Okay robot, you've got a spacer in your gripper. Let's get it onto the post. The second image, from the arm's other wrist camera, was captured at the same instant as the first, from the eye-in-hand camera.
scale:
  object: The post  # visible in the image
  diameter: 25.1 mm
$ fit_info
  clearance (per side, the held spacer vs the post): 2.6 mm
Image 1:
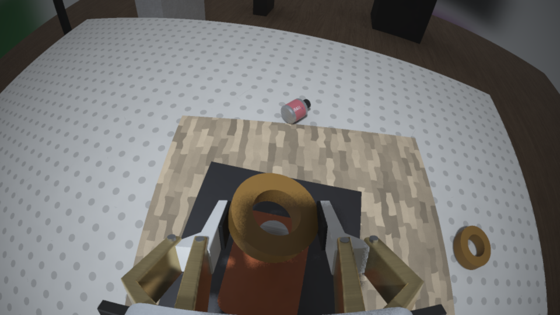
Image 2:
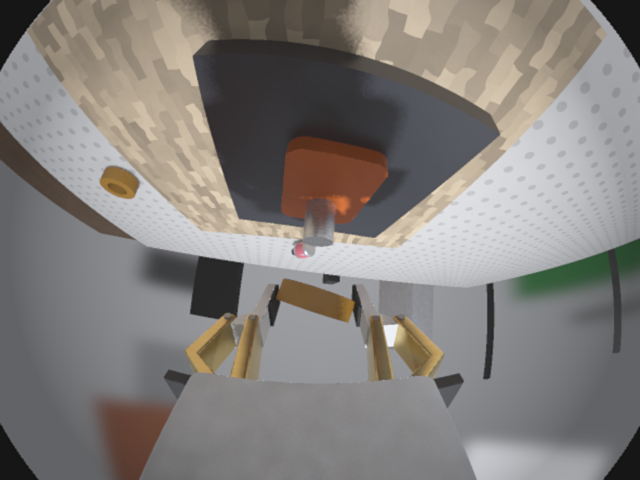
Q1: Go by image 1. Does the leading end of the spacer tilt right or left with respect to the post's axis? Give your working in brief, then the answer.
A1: Leading end at (270, 221)
10 mm back along its center line: (274, 215)
If it were straight, that would be at (270, 215)
The difference has a component of 3.8 px right
At about 1.64 px/mm, that's 3.8 / 1.64 = 2.3 mm
Its tail end leans asin(2.3 / 10) = 13° that way, so its leading end points left
Answer: Left
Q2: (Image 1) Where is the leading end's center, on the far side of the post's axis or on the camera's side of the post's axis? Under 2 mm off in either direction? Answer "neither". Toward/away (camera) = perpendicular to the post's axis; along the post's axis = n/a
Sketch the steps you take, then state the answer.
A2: Image 1: leading end at (270, 221), post at (273, 234)
Image 2: leading end at (318, 291), post at (317, 242)
Let g be the gap along the axis, d the offset away from image 1's camera, and s the offset to the right in image 1
s ≈ -3.3 mm
In image 1 it looks 8.0 mm out along the axis: 0.35 g + 0.93 d + 0.02 s = 8.0
In image 2 it looks 35.8 mm out along the axis: 0.95 g + 0.31 d - 0.02 s = 35.8
Solving: g = 39.7 mm, d = -6.3 mm
Answer: Camera's side
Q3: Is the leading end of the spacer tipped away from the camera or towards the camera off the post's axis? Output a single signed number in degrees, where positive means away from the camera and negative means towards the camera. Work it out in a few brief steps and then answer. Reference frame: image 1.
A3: Leading end at (270, 221)
10 mm back along its center line: (274, 215)
If it were straight, that would be at (270, 215)
The difference has a component of 0.6 px away from the camera
At about 1.47 px/mm, that's 0.6 / 1.47 = 0.4 mm
Its tail end leans asin(0.4 / 10) = 2° that way, so its leading end points towards the camera
Answer: -2
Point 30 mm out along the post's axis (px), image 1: (275, 219)
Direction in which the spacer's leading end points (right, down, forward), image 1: [-0.31, 0.59, 0.75]
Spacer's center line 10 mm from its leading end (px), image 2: (314, 304)
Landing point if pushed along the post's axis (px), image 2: (322, 239)
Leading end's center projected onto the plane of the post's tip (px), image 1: (267, 241)
